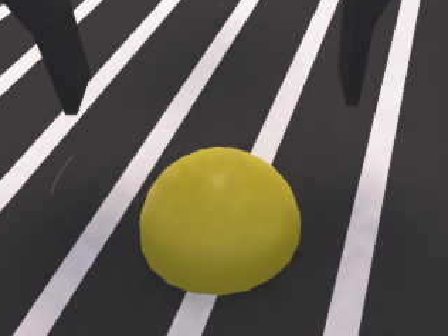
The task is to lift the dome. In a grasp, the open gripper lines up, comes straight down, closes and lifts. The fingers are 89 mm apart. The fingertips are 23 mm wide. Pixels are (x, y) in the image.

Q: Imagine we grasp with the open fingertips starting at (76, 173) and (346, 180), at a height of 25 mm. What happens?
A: It slips out of the fingers as they lift.
